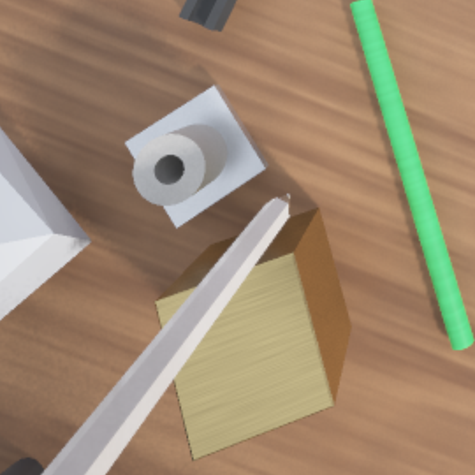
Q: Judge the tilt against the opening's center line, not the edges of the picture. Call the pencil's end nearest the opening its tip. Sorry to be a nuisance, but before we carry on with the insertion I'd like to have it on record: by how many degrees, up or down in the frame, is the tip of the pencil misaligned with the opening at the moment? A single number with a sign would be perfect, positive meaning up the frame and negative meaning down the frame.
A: +9.0°
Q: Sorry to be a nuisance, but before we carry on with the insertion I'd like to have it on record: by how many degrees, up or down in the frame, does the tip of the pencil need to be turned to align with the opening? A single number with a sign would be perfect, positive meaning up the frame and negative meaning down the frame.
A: -9.0°
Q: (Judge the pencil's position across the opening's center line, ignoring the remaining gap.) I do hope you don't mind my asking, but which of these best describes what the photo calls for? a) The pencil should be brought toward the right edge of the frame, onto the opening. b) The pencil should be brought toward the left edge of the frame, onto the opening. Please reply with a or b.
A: b
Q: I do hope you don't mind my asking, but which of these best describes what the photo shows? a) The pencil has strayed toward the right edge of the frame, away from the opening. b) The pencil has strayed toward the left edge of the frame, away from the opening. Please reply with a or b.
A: a
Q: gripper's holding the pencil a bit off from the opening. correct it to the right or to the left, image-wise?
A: to the left
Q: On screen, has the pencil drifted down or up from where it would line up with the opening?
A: Down
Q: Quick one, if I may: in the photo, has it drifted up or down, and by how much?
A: Down, 2.2 mm
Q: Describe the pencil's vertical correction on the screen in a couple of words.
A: Move it up
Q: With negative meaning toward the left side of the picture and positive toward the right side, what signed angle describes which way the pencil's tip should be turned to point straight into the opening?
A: -6.4°
